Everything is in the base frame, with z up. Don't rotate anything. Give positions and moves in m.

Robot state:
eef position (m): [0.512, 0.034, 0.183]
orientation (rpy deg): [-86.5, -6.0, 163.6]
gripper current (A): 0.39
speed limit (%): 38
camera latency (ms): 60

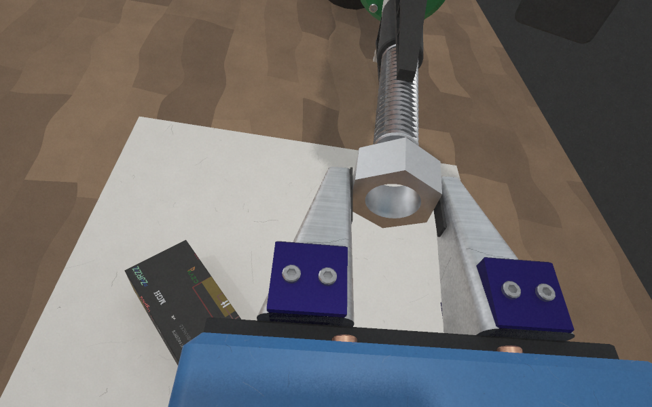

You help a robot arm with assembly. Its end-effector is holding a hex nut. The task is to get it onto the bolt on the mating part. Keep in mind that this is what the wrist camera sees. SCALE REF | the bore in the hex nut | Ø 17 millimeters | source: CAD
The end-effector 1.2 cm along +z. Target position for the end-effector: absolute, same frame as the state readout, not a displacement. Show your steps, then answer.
Now at [0.512, 0.034, 0.183]
Move by [0.000, 0.000, 0.012]
x: 0.512 + 0.000 = 0.512
y: 0.034 + 0.000 = 0.034
z: 0.183 + 0.012 = 0.195
=> [0.512, 0.034, 0.195]
